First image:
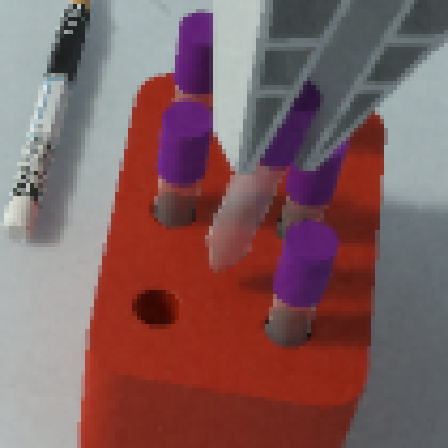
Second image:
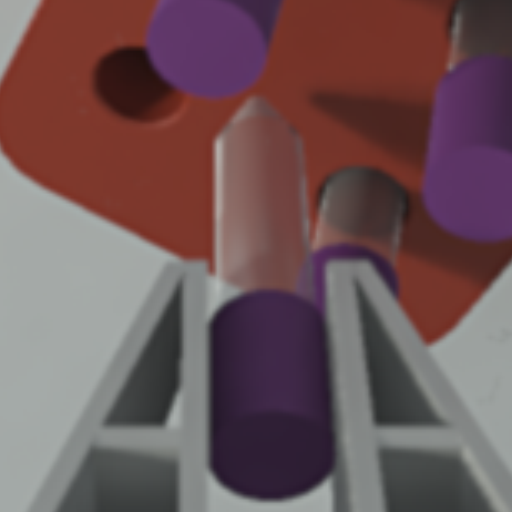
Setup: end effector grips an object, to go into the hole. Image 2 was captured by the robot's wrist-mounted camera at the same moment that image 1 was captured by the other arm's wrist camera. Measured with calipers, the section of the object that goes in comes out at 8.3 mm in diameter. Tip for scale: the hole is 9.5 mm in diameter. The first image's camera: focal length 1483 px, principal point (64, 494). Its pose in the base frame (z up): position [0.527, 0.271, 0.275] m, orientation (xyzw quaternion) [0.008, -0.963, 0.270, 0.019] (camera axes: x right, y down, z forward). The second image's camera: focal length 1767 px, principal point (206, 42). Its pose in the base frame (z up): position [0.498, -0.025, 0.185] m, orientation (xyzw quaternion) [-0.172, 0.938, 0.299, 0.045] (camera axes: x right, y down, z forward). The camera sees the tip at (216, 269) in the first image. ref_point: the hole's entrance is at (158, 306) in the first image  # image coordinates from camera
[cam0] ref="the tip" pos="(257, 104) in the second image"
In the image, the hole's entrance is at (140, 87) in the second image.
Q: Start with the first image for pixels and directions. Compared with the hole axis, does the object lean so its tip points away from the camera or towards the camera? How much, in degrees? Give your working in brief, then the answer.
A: If it were straight, the object would be seen about 41° from end-on
It's seen about 47° from end-on
Its tail end leans 47 - 41 = 6° away from the camera, so its tip points towards the camera
Final answer: 6 degrees towards
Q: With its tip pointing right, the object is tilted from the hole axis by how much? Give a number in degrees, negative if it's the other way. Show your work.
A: Tip at (216, 269)
30 mm back along its center line: (265, 159)
If it were straight, that would be at (237, 163)
The difference has a component of 27.3 px right
At about 5.47 px/mm, that's 27.3 / 5.47 = 5.0 mm
Its tail end leans asin(5.0 / 30) = 10° that way, so its tip points left
Final answer: -10
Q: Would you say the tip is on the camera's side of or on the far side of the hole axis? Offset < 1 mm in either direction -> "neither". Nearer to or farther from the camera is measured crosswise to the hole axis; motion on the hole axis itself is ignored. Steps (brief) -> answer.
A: The first image: tip at (216, 269), hole at (158, 306)
The second image: tip at (257, 104), hole at (140, 87)
Let g be the gap along the axis, d the offset away from the first image's camera, and s the offset to the right in the first image
s ≈ 10.1 mm
In the first image it looks 8.9 mm out along the axis: 0.63 g + 0.78 d - 0.02 s = 8.9
In the second image it looks -2.5 mm out along the axis: 0.61 g - 0.79 d + 0.13 s = -2.5
Solving: g = 4.3 mm, d = 8.2 mm
Final answer: far side
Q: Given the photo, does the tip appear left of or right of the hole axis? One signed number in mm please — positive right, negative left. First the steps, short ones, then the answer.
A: Tip at (216, 269), hole at (158, 306)
Gap along the axis ≈ 4.3 mm
Pushed straight in, it lands at (213, 283)
Its miss has a component of 50.4 px right
Scale that way ≈ 4.97 px/mm
Offset = 50.4 / 4.97 = 10.1 mm
Final answer: 10.1
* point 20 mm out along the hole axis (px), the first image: (168, 240)
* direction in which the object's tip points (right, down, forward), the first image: [-0.22, 0.55, 0.80]
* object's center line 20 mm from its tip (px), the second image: (262, 236)
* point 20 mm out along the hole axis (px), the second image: (93, 209)
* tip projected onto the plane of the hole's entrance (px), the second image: (264, 79)
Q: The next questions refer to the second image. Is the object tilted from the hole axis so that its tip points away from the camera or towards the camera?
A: away
